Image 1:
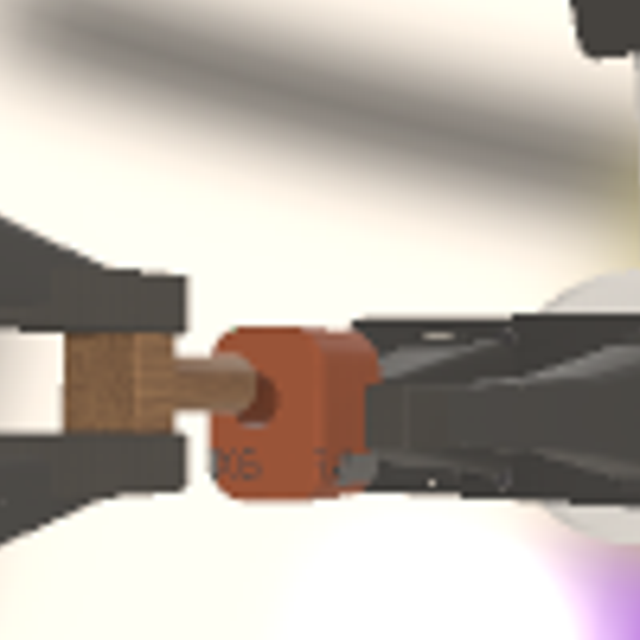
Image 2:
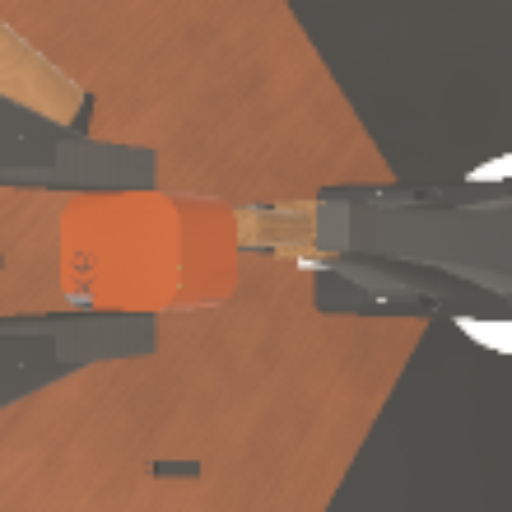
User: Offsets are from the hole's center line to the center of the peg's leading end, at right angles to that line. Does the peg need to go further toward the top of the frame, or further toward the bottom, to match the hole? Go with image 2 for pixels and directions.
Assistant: Further toward the bottom
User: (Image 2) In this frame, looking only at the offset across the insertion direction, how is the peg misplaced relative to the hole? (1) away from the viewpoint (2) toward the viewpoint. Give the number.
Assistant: 2
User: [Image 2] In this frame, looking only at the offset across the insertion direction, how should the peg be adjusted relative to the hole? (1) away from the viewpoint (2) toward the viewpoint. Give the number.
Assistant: 1
